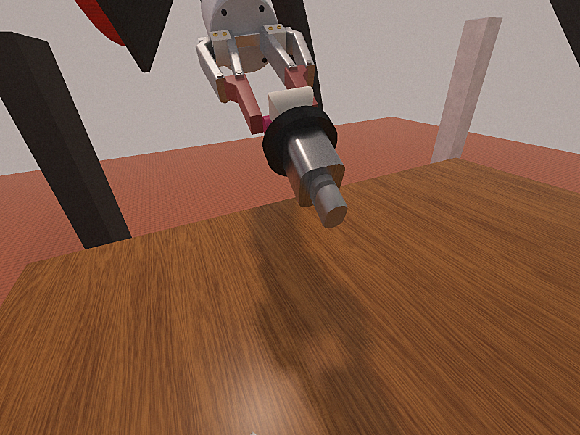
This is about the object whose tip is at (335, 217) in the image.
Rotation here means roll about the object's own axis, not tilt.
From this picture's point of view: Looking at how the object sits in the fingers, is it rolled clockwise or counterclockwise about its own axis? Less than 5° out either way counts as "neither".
neither
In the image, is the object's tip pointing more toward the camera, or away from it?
toward
